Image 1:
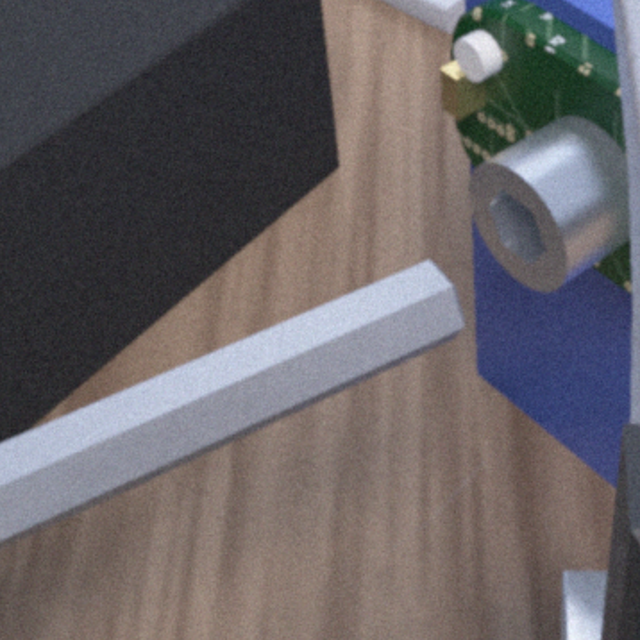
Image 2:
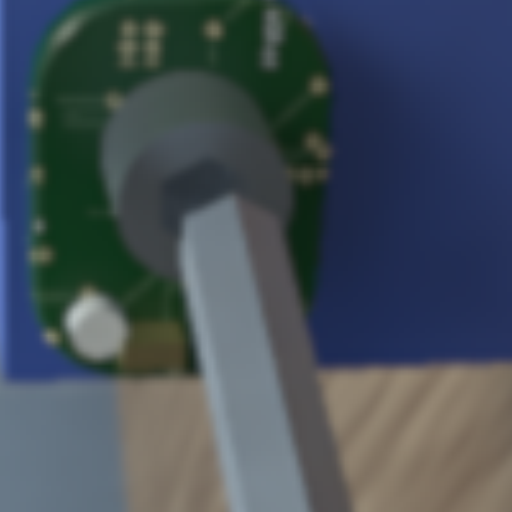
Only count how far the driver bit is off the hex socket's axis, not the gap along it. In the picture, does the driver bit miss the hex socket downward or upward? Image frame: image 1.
It misses downward in the picture.

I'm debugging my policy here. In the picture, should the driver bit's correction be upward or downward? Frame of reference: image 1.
Upward

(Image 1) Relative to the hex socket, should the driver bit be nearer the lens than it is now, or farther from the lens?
Farther

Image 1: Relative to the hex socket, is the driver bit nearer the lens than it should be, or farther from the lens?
Nearer

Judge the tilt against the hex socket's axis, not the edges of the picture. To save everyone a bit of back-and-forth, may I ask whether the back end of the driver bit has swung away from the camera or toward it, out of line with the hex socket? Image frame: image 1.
Away

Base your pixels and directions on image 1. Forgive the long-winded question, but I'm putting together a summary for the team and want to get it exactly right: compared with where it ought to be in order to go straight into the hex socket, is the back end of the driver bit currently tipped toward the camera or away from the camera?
Away

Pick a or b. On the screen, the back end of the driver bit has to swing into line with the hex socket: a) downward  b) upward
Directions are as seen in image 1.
a

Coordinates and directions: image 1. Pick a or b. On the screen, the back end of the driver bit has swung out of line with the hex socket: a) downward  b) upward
b

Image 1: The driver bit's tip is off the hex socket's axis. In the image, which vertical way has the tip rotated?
Down
